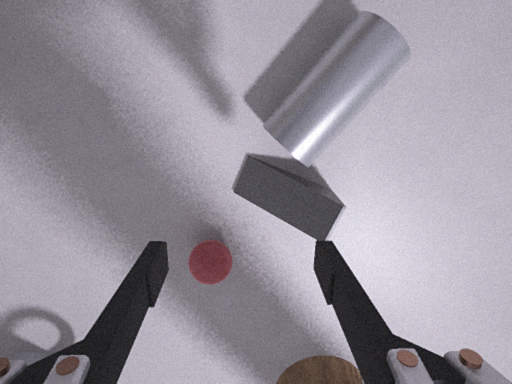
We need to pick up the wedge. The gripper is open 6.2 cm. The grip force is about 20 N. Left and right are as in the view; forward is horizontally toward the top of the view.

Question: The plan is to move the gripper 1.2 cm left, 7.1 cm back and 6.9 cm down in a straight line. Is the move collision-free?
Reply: Yes.
